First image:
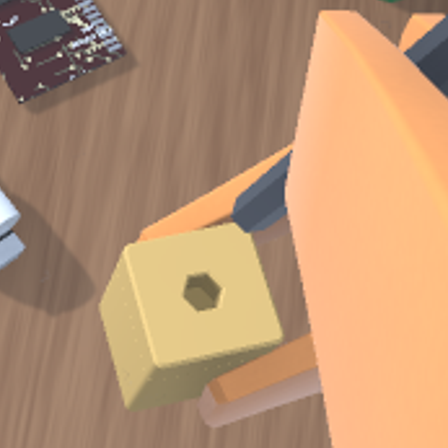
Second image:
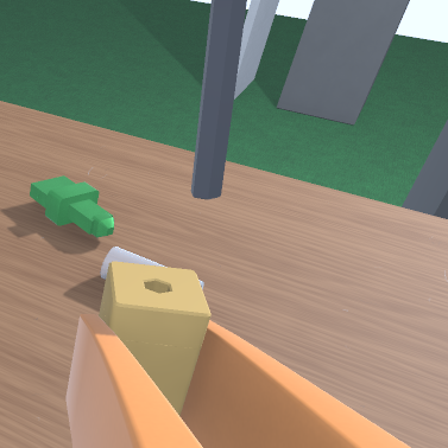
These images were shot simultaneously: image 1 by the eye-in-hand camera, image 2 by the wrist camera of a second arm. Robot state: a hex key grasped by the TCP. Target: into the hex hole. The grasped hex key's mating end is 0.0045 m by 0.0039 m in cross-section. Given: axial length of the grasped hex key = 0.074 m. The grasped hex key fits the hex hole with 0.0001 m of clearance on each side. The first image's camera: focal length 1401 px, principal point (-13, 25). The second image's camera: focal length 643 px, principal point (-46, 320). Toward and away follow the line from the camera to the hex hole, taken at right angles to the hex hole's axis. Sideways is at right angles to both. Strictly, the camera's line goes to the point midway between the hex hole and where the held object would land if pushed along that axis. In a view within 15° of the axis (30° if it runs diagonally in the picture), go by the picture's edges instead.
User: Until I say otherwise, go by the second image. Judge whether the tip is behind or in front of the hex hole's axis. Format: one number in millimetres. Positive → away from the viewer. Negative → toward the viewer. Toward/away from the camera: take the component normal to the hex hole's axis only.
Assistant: -1.9

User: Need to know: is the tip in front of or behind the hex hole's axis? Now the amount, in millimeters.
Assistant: in front, 1.9 mm

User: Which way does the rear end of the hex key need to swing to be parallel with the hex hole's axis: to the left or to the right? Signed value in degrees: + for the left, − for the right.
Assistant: -8
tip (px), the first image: (249, 214)
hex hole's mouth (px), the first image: (203, 292)
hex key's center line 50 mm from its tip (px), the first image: (424, 75)
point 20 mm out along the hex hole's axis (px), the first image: (239, 237)
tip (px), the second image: (205, 195)
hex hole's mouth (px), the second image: (157, 285)
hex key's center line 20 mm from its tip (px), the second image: (222, 51)
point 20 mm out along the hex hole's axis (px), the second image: (186, 169)
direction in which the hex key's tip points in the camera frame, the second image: [0.09, 0.85, 0.51]
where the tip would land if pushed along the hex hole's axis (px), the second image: (178, 295)
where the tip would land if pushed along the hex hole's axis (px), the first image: (218, 263)

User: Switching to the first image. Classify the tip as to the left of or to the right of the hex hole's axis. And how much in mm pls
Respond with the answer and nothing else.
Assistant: right, 2.0 mm
